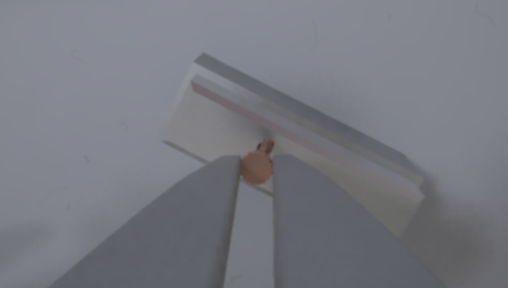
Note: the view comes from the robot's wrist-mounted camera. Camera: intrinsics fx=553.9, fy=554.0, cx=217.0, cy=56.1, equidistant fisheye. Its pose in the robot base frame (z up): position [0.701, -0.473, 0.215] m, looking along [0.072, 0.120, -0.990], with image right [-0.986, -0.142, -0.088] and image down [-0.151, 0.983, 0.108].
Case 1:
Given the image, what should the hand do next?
Swing the grasped screw's rear end 8 deg right, pivoting on its tip. Move the grasped screw 1.3 mm left and 1.8 mm to the far side. Then guide it straight in.
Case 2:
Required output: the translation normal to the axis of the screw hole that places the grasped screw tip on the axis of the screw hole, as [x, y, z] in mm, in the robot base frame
[1.0, 2.0, 0.0]
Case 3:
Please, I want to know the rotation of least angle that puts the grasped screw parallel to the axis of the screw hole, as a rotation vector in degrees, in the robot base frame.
[2, -8, 0]
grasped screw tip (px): x=268, y=143
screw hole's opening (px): x=263, y=148
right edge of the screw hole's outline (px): x=269, y=148
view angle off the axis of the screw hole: 16 deg
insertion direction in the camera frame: [0.09, -0.11, 0.99]
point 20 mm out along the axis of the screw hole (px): x=262, y=173
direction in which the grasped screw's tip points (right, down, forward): [0.22, -0.12, 0.97]
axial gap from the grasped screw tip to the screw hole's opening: 1.9 mm
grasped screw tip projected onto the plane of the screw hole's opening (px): x=268, y=141
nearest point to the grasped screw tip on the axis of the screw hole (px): x=263, y=150
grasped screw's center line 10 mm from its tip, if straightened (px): x=268, y=155
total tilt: 8 deg
